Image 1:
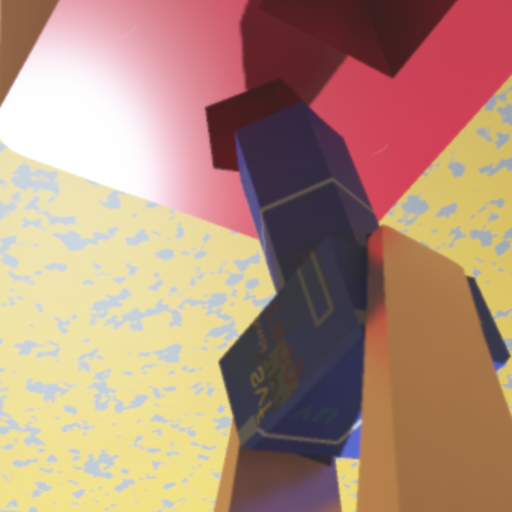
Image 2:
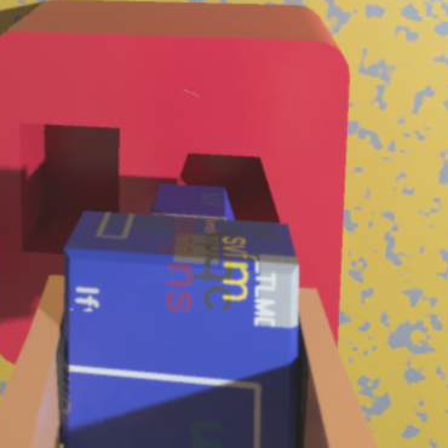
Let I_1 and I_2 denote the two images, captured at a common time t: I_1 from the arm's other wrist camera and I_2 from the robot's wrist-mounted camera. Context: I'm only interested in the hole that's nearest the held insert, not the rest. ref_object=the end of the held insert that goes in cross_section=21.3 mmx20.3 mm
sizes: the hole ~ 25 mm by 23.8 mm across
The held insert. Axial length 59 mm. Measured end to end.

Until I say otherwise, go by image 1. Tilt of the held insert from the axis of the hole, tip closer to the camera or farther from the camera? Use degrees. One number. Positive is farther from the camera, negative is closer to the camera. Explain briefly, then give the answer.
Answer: Tip at (284, 145)
30 mm back along its center line: (328, 266)
If it were straight, that would be at (312, 260)
The difference has a component of 10.2 px farther from the camera
At about 4.02 px/mm, that's 10.2 / 4.02 = 2.5 mm
Its back end leans asin(2.5 / 30) = 5° that way, so its tip points closer to the camera
=> -5
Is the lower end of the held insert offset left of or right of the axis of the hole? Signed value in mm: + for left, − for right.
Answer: -3.5
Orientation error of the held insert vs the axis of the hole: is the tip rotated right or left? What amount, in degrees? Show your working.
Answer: Tip at (284, 145)
30 mm back along its center line: (328, 266)
If it were straight, that would be at (312, 260)
The difference has a component of 14.8 px right
At about 5.92 px/mm, that's 14.8 / 5.92 = 2.5 mm
Its back end leans asin(2.5 / 30) = 5° that way, so its tip points left
=> Left, 5°
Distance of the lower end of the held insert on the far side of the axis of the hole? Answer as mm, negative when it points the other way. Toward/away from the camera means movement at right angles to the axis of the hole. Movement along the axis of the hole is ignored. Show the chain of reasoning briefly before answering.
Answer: Image 1: tip at (284, 145), hole at (263, 132)
Image 2: tip at (191, 227), hole at (222, 201)
Let g be the gap along the axis, d the offset away from image 1's camera, and s the offset to the right in image 1
s ≈ 3.5 mm
In image 1 it looks 3.0 mm out along the axis: 0.63 g + 0.77 d - 0.01 s = 3.0
In image 2 it looks 5.6 mm out along the axis: 0.4 g - 0.61 d - 0.68 s = 5.6
Solving: g = 11.5 mm, d = -5.5 mm
=> -5.5
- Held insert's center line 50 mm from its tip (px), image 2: (179, 343)
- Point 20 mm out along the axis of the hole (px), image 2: (222, 243)
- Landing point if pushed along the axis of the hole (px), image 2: (193, 204)
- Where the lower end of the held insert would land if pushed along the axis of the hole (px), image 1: (275, 107)
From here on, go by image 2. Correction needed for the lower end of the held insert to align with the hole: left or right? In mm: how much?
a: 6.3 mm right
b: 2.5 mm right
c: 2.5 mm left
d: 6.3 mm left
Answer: a
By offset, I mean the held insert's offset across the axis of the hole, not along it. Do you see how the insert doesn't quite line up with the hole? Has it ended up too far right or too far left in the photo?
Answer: It's ended up too far left.
